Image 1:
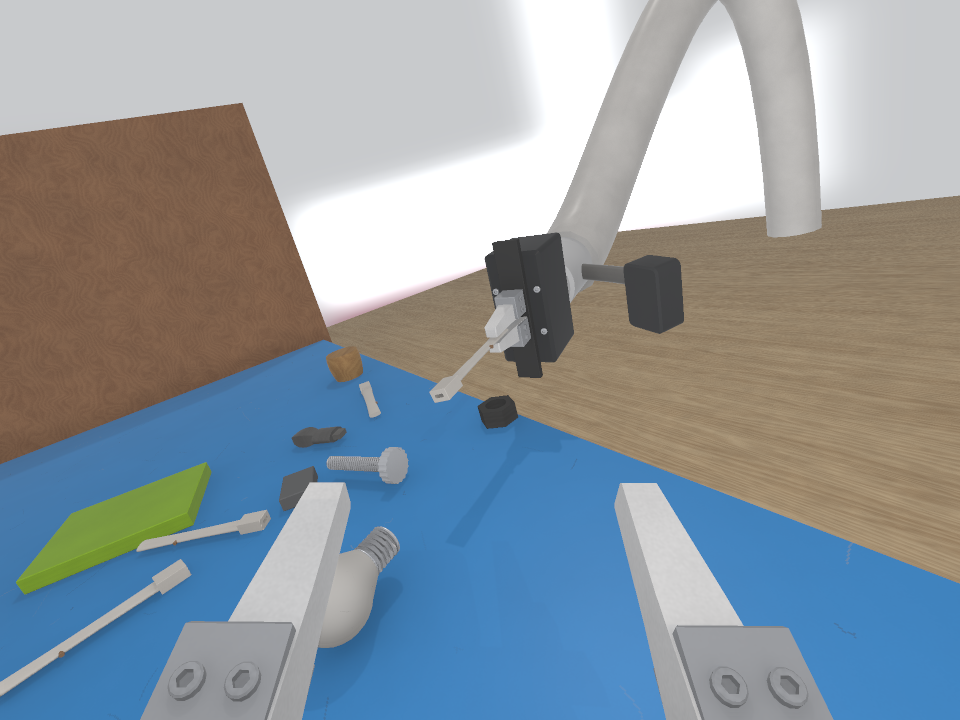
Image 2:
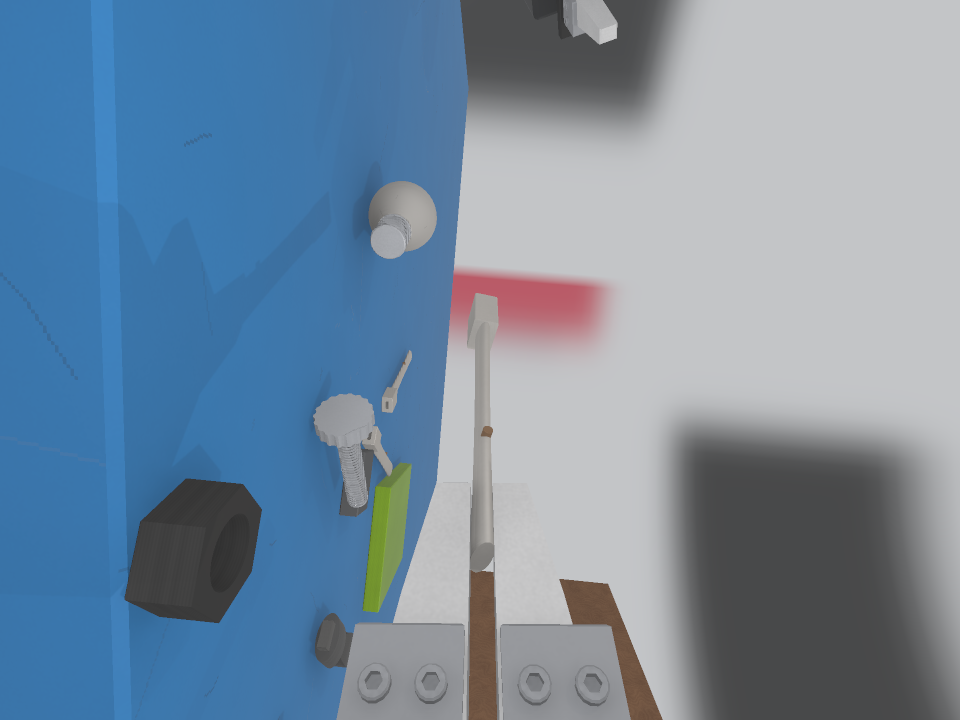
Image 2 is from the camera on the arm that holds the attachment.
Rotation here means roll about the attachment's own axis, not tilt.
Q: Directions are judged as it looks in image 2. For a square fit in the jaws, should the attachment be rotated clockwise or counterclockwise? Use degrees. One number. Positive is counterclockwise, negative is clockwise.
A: 14
